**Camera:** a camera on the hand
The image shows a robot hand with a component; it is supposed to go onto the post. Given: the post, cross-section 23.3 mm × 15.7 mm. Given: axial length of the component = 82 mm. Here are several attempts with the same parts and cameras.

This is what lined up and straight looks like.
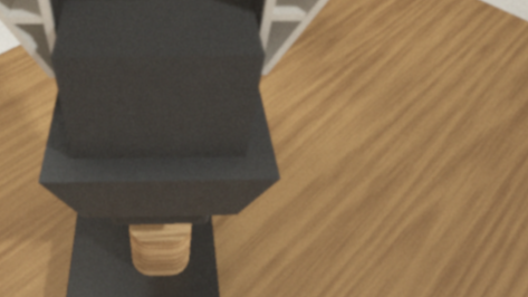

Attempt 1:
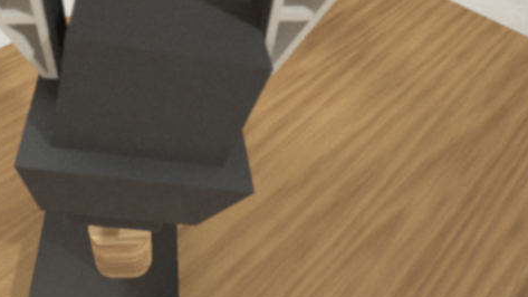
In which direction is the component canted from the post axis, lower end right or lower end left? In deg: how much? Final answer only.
left, 13°
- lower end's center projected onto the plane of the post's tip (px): [119, 232]

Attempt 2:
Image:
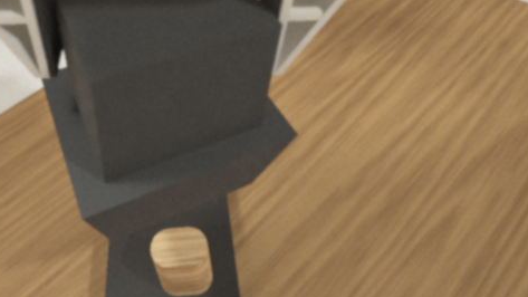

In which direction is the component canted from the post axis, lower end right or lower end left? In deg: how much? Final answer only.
left, 7°

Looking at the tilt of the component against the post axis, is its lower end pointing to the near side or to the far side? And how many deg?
far side, 2°
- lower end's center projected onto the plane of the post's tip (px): [177, 252]

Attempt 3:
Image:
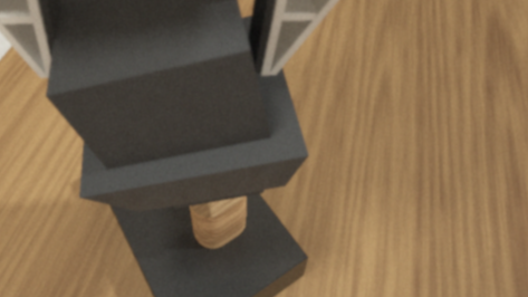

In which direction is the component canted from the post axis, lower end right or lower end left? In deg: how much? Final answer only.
right, 10°

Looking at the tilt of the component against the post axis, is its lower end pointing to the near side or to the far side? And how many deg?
far side, 4°
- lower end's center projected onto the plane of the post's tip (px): [216, 197]
